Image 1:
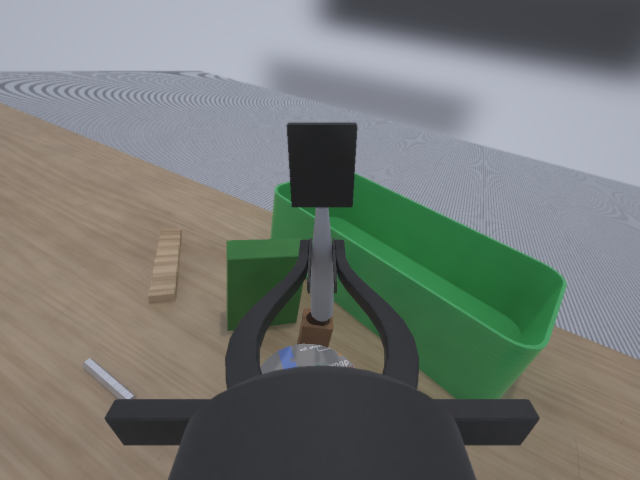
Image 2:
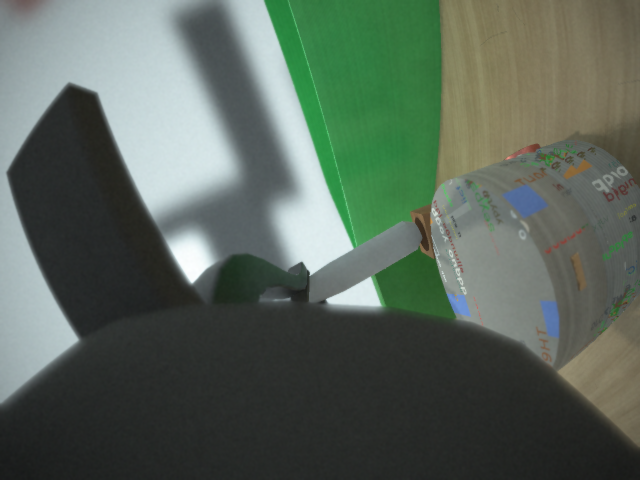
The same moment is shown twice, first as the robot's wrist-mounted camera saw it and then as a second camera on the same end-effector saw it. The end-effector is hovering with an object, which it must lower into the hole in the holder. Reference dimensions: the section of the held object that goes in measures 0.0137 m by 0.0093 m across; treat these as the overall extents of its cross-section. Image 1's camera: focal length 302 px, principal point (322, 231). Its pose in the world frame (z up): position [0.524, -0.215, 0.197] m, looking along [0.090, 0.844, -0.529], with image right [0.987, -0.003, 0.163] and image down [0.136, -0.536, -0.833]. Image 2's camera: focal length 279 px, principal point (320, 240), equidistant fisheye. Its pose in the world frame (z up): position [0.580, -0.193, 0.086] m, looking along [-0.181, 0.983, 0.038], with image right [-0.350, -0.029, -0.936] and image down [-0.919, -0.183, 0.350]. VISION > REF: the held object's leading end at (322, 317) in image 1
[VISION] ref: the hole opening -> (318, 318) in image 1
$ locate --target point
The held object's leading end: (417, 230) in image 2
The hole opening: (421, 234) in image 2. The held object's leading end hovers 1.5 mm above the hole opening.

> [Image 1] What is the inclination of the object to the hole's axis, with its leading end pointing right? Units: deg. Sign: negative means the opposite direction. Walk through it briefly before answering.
Leading end at (322, 317)
50 mm back along its center line: (322, 254)
If it were straight, that would be at (337, 255)
The difference has a component of 14.8 px left
At about 1.83 px/mm, that's 14.8 / 1.83 = 8.1 mm
Its tail end leans asin(8.1 / 50) = 9° that way, so its leading end points right
Answer: 9
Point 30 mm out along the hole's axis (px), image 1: (326, 283)
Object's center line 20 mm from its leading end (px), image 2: (377, 254)
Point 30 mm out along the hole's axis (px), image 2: (356, 259)
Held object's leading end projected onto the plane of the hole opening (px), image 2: (420, 229)
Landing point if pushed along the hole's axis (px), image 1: (321, 319)
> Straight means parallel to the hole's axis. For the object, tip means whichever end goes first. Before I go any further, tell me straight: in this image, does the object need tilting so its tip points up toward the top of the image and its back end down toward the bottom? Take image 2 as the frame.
No
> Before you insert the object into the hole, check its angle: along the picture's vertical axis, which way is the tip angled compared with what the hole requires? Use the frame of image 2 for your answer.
Up
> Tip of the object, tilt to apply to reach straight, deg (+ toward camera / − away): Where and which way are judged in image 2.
-3°
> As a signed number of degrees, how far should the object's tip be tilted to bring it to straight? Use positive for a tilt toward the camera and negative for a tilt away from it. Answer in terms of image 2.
-3°
